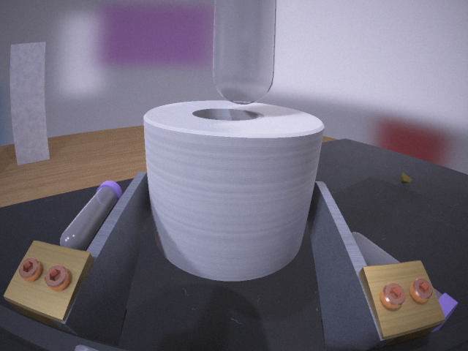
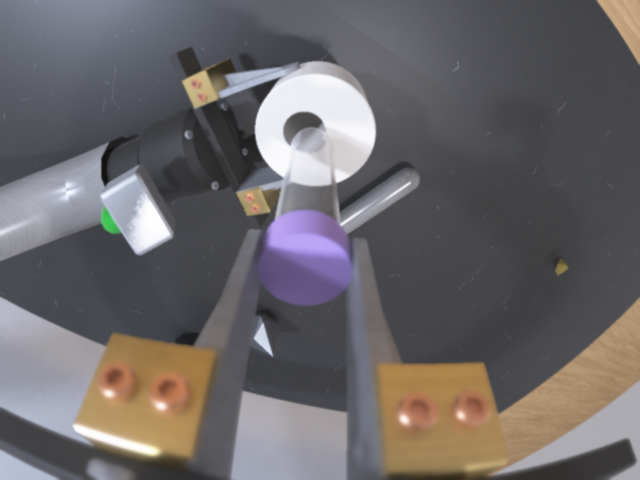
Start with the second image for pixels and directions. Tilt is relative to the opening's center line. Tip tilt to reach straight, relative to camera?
2° toward the camera.
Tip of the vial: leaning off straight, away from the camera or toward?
Away
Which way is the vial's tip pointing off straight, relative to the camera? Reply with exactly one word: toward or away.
away
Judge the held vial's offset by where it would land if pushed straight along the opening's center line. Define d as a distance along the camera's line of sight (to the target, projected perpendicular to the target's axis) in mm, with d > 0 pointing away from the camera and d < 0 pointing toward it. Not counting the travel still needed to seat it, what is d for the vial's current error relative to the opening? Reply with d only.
3
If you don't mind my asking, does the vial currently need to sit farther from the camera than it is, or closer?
closer
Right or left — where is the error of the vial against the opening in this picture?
Right
